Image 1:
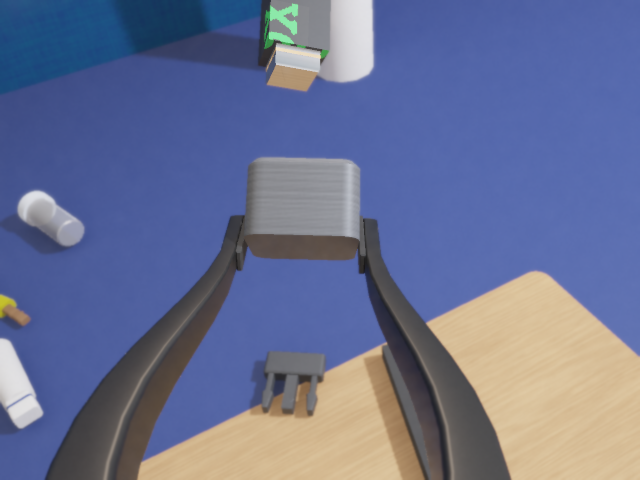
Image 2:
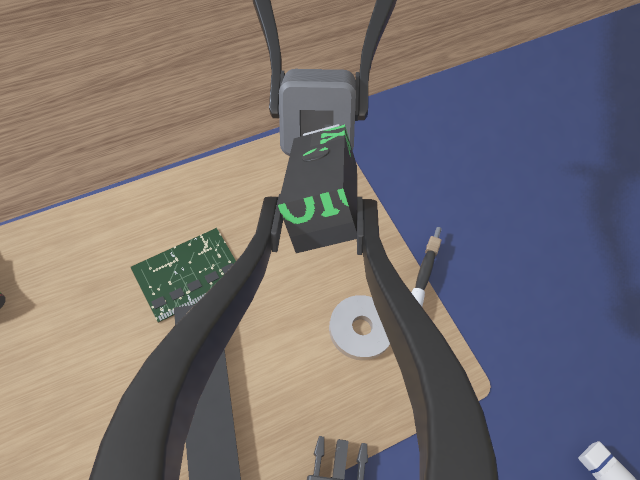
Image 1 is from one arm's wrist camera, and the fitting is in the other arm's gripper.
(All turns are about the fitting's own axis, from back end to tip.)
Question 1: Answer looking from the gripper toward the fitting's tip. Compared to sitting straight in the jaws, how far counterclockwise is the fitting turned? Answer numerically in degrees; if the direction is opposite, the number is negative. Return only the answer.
17
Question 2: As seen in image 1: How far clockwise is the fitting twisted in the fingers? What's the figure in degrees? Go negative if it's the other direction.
17
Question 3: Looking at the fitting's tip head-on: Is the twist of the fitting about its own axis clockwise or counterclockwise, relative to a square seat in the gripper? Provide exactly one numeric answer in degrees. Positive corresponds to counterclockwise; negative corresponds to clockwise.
-17
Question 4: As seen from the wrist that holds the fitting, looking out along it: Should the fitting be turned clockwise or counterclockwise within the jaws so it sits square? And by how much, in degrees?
17 degrees clockwise
